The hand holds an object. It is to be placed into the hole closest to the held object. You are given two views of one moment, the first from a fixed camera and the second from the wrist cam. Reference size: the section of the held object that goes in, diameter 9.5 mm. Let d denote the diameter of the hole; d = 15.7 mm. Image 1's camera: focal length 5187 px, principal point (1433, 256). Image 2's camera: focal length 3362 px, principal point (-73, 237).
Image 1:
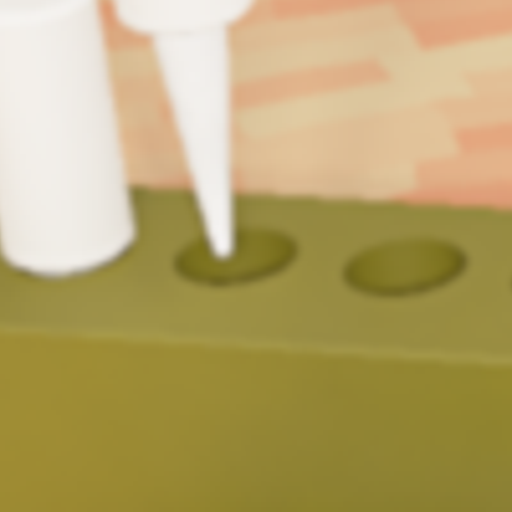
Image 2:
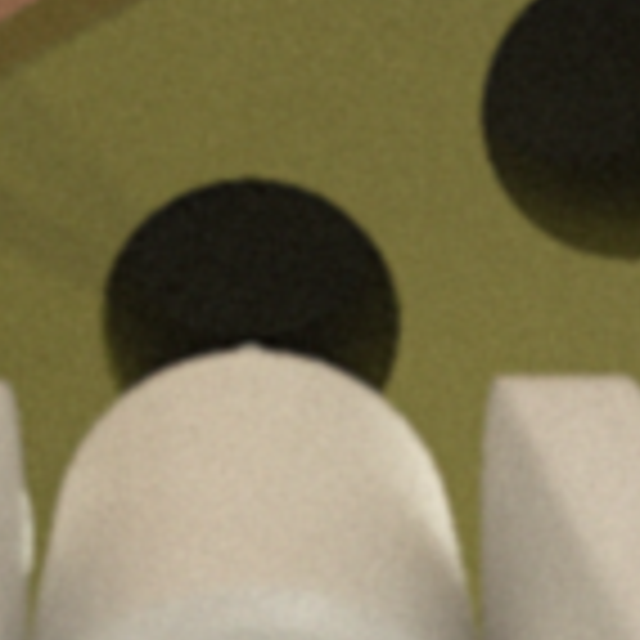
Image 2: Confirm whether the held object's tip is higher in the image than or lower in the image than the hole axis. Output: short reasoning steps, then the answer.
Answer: Tip at (249, 364), hole at (249, 324)
Gap along the axis ≈ 1.8 mm
Pushed straight in, it lands at (249, 357)
Its miss has a component of 32.7 px toward the bottom of the picture
Scale that way ≈ 18.68 px/mm
Offset = 32.7 / 18.68 = 1.8 mm
Answer: Lower
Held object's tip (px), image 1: (223, 249)
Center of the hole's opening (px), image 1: (236, 256)
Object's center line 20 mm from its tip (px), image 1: (201, 108)
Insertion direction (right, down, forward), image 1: [0.03, 0.88, 0.47]
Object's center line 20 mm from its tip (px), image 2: (250, 459)
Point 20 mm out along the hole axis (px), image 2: (250, 413)
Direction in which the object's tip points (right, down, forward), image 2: [0.09, -0.18, 0.98]
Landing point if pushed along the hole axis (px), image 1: (225, 261)

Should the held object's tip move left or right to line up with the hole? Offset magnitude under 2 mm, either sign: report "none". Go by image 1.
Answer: none

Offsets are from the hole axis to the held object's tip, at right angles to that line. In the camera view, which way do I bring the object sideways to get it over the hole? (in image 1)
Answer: To the right
